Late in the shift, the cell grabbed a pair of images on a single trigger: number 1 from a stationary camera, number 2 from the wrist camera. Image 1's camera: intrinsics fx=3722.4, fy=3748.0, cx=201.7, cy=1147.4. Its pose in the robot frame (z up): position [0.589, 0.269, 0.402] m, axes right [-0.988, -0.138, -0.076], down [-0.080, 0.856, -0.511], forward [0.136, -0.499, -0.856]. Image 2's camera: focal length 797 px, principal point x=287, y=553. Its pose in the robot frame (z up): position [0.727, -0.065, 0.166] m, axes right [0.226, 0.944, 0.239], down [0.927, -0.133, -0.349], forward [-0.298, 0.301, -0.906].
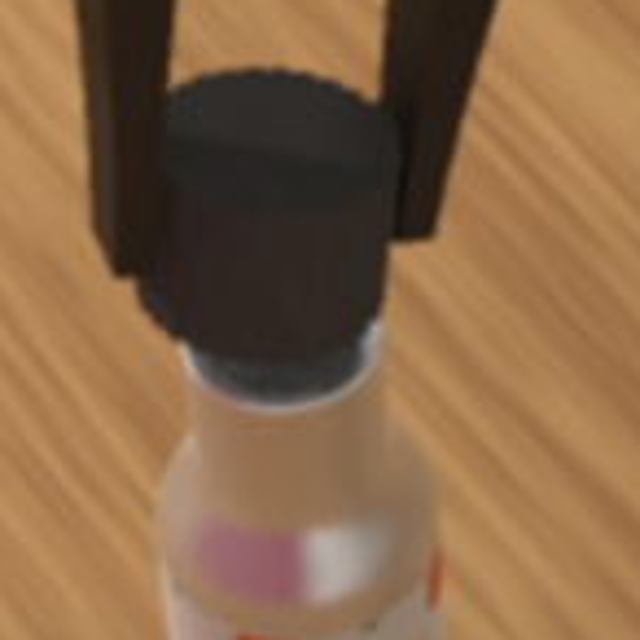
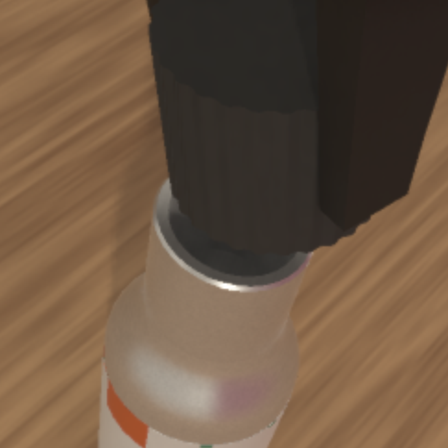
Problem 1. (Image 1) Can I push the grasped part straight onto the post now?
Not yet. Tilt the grasped part's rear end 8° left and 11° to the near side, pivoting on its leading end. Move the grasped part 2.3 mm right and 3.1 mm to the far side. Then guide it straight on.
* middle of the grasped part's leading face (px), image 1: x=258, y=288
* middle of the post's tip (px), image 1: x=282, y=331
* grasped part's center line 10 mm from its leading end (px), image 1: x=264, y=214
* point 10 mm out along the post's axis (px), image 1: x=277, y=270
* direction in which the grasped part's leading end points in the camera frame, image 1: [-0.06, 0.66, 0.75]
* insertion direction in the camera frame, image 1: [0.08, 0.51, 0.86]
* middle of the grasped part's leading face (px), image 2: x=277, y=173
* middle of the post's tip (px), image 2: x=236, y=220
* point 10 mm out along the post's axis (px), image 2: x=249, y=166
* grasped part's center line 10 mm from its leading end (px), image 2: x=278, y=104
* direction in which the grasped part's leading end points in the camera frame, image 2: [-0.02, 0.41, 0.91]
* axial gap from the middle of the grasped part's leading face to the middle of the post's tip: 10.5 mm
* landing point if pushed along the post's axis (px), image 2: x=261, y=229
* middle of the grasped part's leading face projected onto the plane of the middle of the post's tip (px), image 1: x=264, y=353
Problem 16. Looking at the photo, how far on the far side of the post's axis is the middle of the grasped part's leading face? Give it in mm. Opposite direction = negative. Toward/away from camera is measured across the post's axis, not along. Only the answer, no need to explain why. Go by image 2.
-0.1
